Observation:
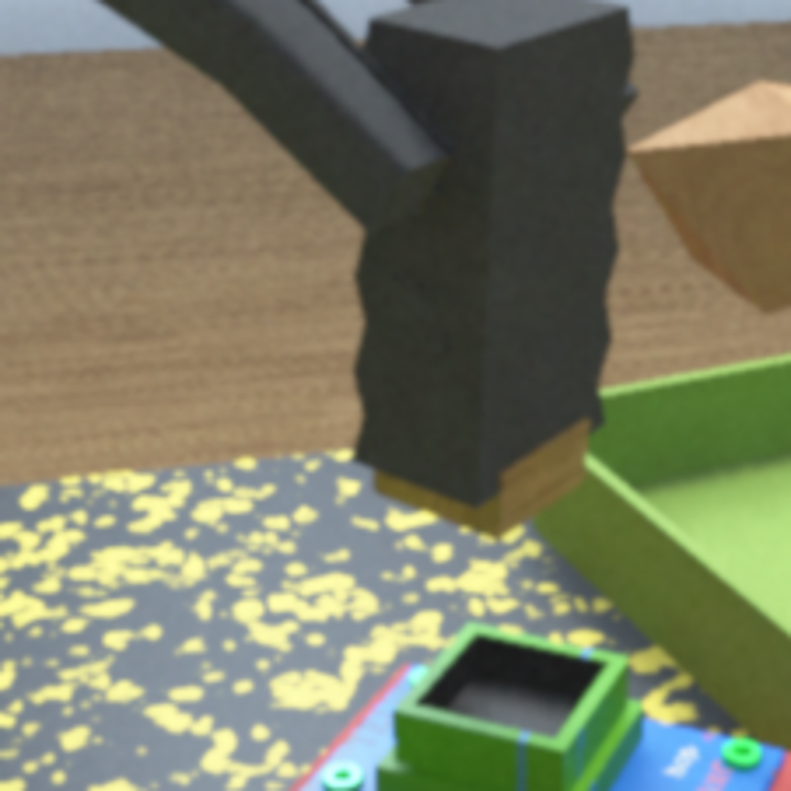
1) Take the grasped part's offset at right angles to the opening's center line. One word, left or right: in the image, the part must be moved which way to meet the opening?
right
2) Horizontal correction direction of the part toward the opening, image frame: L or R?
R
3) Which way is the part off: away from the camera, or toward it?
away
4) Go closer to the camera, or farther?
Closer.
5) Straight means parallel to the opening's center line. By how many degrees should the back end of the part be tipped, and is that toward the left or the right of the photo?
3°, toward the left.
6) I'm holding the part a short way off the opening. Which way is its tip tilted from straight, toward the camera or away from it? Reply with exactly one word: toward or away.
away
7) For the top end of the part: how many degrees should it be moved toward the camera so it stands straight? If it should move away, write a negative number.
-3°
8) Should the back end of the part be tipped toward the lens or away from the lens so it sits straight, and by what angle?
Away from the lens, 3°
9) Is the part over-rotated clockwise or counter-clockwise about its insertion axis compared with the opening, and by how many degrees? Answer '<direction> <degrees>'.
clockwise 11
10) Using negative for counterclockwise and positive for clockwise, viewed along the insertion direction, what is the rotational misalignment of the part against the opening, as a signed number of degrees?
+11°
